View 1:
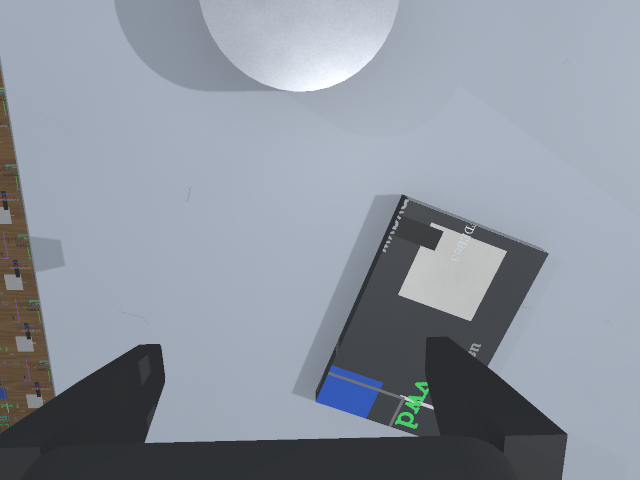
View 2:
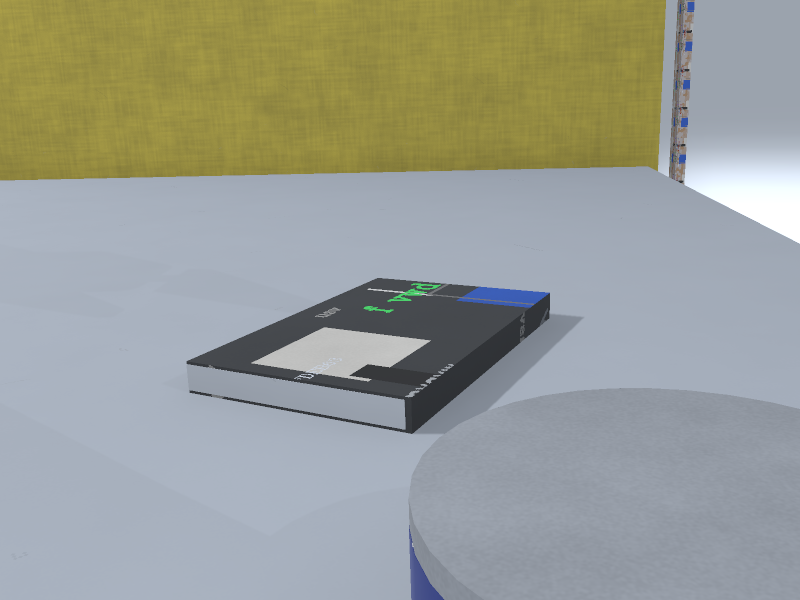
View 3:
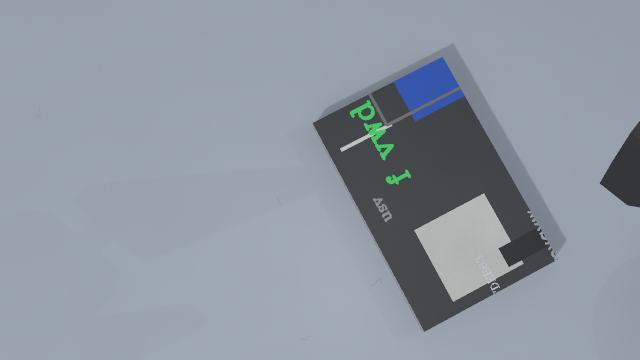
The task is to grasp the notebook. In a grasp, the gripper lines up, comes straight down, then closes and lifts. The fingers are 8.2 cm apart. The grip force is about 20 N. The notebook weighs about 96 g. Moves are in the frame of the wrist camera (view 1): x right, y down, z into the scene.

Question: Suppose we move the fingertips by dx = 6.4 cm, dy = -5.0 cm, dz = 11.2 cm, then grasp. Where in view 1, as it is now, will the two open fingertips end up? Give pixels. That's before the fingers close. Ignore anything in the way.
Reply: (348, 218) and (503, 214)

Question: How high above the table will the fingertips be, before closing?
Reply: 0.6 cm

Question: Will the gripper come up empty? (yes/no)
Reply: yes
